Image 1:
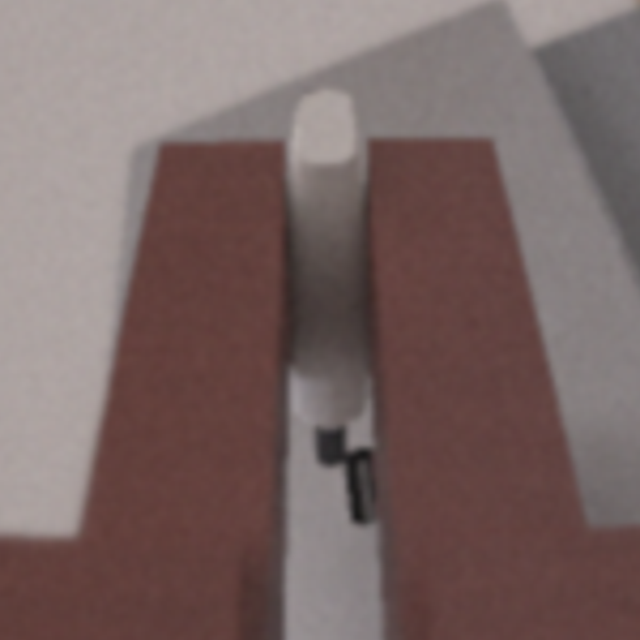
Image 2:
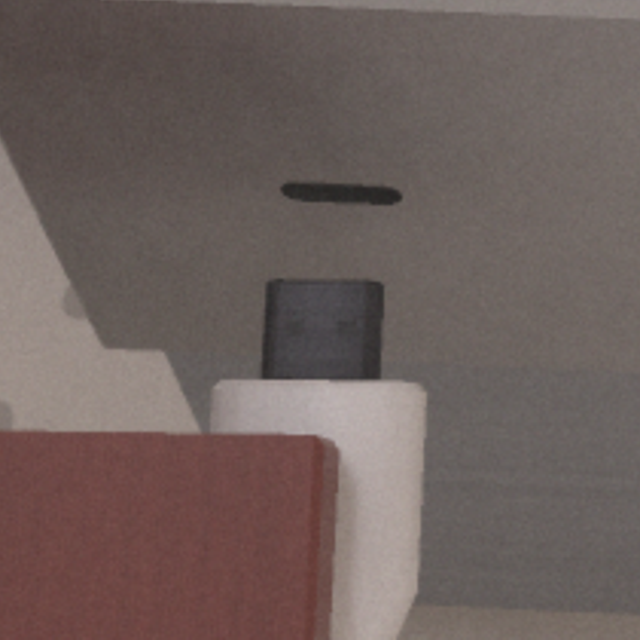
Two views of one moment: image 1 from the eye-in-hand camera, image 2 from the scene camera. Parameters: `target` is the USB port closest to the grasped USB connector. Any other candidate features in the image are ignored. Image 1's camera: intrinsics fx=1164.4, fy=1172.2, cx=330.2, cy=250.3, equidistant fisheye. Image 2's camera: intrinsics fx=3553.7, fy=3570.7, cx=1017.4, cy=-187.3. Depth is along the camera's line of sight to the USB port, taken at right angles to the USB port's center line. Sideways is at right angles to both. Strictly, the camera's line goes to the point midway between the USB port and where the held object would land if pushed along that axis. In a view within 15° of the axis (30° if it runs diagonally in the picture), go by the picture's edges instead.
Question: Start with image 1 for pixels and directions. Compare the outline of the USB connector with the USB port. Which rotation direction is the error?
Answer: Clockwise

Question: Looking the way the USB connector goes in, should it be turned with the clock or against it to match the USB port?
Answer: Against it

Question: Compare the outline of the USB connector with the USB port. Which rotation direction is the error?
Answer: Clockwise

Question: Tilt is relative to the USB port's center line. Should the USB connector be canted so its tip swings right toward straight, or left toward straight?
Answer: Right

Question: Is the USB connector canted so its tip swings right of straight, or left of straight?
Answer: Left

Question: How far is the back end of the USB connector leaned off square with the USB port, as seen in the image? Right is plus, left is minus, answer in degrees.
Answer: 21.6°
